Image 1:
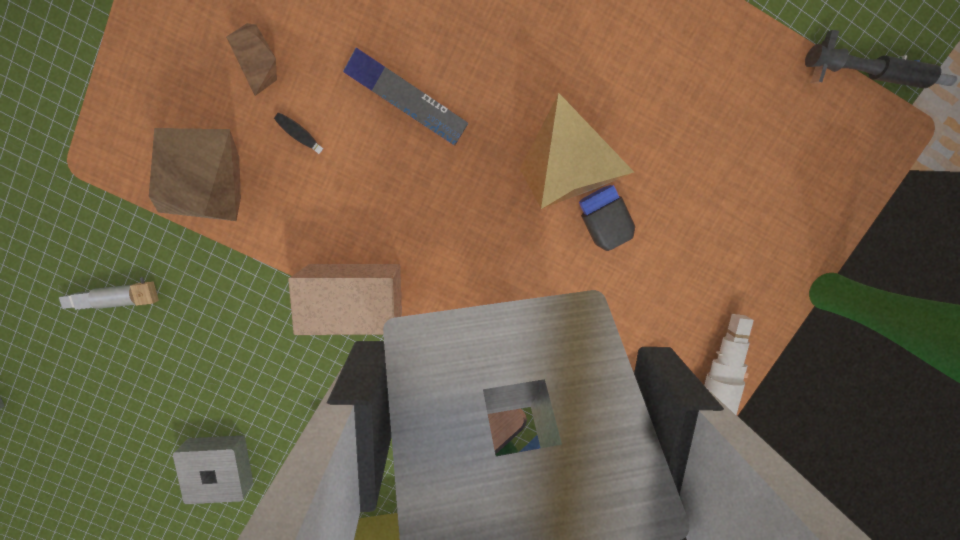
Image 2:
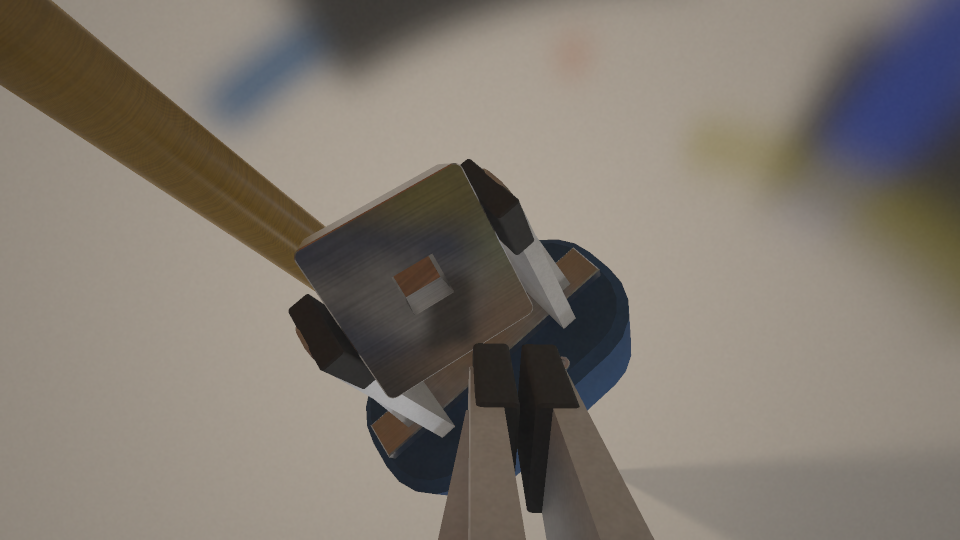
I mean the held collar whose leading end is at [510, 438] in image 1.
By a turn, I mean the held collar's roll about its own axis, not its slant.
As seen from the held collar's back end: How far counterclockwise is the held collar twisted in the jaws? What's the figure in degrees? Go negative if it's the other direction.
10
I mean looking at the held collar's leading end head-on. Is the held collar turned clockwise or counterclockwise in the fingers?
Clockwise
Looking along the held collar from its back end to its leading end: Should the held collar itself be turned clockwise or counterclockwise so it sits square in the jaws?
Clockwise
